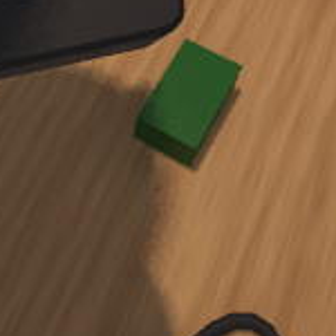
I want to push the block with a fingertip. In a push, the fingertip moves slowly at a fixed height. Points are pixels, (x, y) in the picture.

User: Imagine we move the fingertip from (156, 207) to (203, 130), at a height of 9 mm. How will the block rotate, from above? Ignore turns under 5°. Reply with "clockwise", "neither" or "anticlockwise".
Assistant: anticlockwise
